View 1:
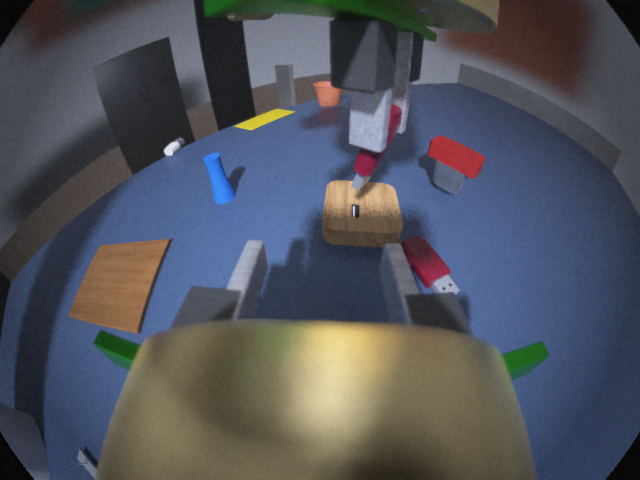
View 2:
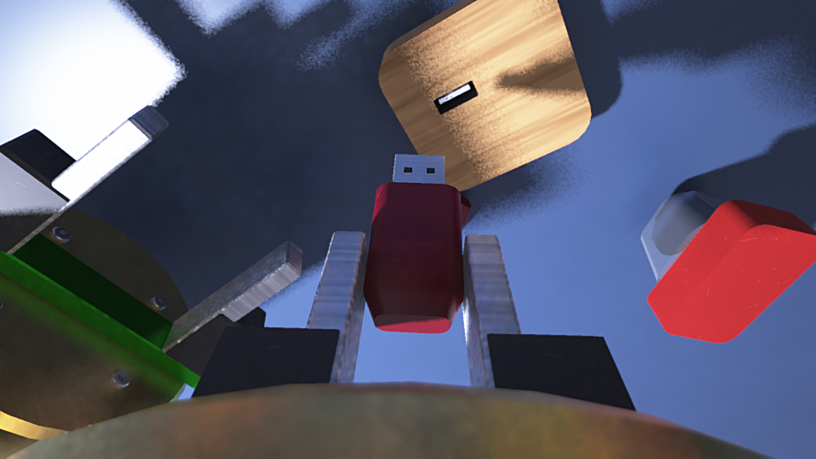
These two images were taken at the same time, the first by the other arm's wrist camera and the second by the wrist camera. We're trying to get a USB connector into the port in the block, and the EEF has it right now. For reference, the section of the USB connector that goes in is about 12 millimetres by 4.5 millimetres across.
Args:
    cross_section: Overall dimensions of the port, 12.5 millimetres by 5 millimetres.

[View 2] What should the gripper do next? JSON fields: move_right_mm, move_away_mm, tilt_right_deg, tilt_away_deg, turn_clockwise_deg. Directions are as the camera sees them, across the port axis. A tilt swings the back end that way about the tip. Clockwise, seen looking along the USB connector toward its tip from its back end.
{"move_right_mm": 11.0, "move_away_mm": -4.7, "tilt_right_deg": 3, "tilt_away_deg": -15, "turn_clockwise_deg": -29}
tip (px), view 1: [360, 183]
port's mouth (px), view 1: [355, 210]
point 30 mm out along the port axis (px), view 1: [359, 170]
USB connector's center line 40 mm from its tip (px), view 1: [388, 116]
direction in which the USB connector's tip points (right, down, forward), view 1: [-0.17, 0.52, 0.84]
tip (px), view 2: [420, 161]
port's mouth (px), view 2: [455, 98]
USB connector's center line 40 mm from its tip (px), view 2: [412, 305]
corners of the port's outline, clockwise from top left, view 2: [432, 100], [471, 79], [479, 95], [440, 115]
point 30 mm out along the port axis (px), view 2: [464, 139]
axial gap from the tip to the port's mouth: 29.4 mm
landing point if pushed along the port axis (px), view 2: [420, 117]
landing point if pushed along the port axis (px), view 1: [356, 223]
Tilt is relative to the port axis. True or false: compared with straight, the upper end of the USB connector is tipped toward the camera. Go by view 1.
True
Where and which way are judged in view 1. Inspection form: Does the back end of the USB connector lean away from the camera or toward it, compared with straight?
The back end leans 7.7° toward the camera.
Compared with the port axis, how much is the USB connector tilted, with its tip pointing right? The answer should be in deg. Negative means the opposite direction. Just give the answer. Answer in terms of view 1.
-13.1
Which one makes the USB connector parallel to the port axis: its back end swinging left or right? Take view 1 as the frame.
left
